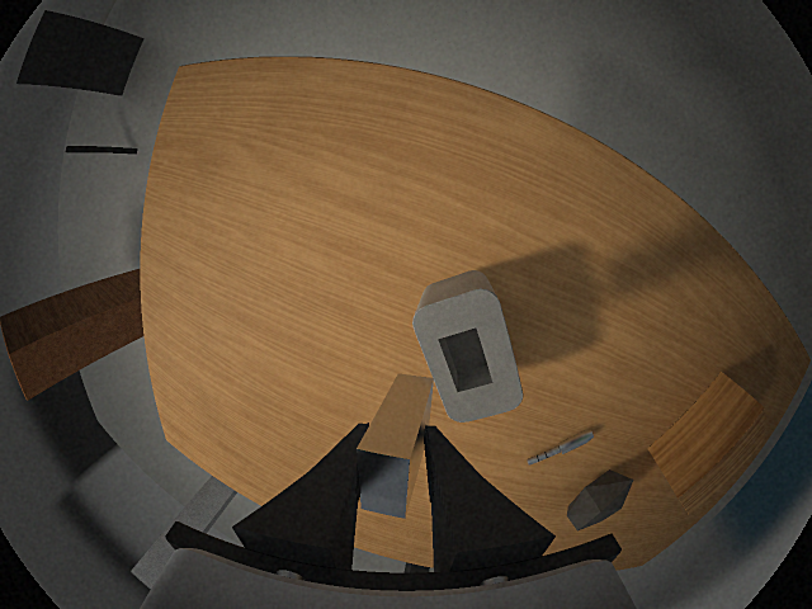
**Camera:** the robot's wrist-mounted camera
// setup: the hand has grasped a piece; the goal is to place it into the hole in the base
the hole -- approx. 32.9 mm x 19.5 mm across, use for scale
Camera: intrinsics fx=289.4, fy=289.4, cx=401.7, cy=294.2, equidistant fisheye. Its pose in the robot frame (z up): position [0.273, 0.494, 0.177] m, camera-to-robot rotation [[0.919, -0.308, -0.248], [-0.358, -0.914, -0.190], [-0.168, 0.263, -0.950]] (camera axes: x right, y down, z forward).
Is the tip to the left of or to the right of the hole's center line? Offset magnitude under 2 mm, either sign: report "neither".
left
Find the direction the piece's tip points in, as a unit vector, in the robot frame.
[0.03, -0.08, -1.00]
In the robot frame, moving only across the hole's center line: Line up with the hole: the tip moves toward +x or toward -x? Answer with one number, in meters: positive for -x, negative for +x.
-0.021
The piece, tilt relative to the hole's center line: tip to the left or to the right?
right
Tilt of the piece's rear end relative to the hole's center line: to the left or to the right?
left
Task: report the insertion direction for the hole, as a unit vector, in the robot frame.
[0.00, 0.00, -1.00]
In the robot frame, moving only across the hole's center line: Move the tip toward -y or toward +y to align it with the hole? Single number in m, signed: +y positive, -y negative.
-0.007
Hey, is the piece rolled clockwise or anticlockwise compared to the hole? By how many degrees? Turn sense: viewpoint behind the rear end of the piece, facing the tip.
23° clockwise
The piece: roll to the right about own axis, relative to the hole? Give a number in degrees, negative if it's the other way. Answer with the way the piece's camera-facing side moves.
23
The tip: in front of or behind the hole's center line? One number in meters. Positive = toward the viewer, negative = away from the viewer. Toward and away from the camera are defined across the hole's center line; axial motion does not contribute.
-0.001
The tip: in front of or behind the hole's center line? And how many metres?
0.001 m behind
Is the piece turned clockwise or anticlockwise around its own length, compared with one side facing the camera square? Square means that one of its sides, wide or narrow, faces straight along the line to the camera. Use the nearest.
anticlockwise
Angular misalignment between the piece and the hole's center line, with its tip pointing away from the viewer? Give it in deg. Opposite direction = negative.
4
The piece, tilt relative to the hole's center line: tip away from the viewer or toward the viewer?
away
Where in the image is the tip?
(413, 405)
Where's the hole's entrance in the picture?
(466, 362)
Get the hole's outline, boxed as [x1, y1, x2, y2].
[437, 327, 492, 392]
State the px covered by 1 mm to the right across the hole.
2.0
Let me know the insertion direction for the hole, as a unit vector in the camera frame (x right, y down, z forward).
[0.17, -0.26, 0.95]
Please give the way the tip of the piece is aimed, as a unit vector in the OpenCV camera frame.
[0.22, -0.20, 0.95]
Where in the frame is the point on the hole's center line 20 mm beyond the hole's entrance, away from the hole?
(467, 383)
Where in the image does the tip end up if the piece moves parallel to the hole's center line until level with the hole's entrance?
(423, 361)
